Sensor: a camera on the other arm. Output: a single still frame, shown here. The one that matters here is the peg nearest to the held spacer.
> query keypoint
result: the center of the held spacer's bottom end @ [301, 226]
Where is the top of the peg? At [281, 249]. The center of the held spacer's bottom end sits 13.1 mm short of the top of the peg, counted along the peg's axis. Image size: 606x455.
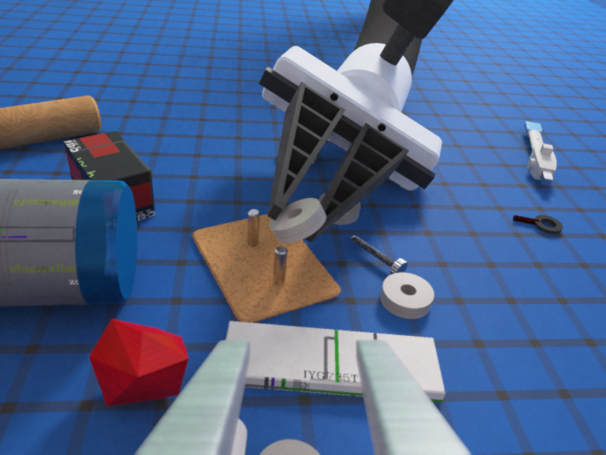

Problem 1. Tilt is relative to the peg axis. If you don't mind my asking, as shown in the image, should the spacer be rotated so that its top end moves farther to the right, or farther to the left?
Its top end should move 30° farther to the right.
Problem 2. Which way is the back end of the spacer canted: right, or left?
It's canted left.
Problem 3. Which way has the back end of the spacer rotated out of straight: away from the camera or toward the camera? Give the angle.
Away from the camera, 8°
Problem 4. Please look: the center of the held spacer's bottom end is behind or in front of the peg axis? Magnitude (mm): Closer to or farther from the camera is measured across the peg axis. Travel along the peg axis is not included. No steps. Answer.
0.9 mm behind
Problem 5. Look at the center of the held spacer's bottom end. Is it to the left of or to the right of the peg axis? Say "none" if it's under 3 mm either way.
Right
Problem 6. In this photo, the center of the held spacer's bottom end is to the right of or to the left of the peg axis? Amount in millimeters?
8.1 mm right
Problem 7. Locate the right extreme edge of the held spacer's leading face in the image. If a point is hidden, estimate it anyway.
[326, 217]
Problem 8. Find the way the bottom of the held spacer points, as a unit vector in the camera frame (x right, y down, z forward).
[0.41, 0.81, 0.42]
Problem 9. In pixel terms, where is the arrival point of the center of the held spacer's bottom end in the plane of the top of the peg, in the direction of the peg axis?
[298, 249]
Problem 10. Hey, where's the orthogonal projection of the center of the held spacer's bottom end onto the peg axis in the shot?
[283, 226]
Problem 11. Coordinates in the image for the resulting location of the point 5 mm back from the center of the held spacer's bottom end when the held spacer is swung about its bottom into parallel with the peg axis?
[302, 217]
